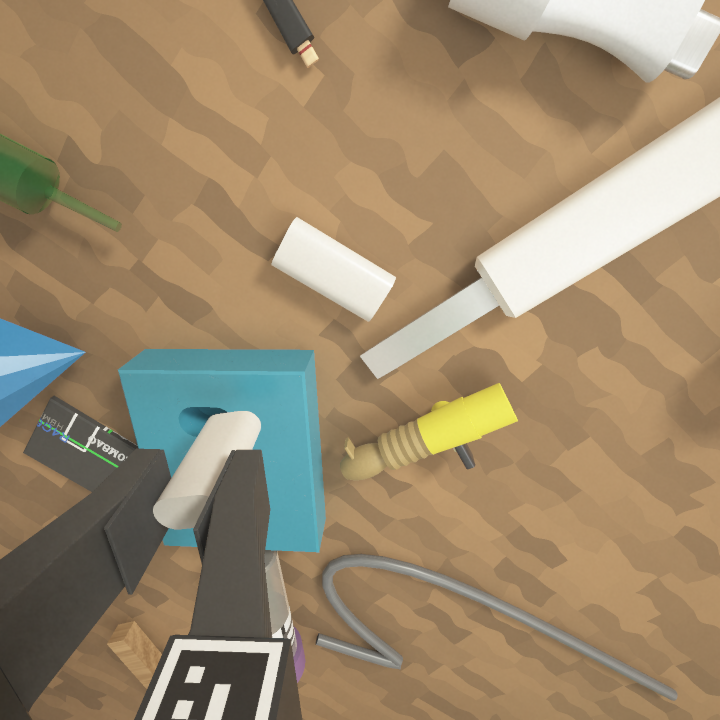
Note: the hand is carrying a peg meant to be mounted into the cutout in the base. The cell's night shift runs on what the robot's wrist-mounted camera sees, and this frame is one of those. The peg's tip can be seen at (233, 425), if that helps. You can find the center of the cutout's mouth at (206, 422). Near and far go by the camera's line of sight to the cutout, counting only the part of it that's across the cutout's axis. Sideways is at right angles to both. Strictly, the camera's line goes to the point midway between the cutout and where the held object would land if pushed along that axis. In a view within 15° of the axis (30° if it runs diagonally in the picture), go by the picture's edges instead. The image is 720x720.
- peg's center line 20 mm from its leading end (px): (210, 470)
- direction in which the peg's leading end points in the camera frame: [0.05, -0.43, 0.90]
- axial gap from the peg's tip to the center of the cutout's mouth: 13.4 mm
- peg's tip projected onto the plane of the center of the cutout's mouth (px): (247, 403)
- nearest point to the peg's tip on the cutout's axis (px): (189, 445)
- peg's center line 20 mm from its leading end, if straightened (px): (208, 468)
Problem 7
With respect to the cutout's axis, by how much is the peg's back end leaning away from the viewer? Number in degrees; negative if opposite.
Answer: 1
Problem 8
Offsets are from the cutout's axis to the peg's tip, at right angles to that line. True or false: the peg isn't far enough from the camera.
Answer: True
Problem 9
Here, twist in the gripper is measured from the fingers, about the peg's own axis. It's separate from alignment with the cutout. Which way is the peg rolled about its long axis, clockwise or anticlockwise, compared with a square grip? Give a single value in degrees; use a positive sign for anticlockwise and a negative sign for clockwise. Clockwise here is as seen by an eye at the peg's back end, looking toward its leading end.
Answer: 9
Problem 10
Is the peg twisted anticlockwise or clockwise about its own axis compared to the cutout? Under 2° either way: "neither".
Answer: anticlockwise
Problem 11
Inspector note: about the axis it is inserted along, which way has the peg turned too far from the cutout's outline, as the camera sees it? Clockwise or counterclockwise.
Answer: counterclockwise
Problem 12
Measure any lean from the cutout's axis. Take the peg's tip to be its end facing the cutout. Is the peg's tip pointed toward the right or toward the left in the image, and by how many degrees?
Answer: Toward the left, 2°
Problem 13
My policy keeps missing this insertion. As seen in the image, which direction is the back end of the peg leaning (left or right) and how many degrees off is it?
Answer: Right, 2 degrees
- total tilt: 2°
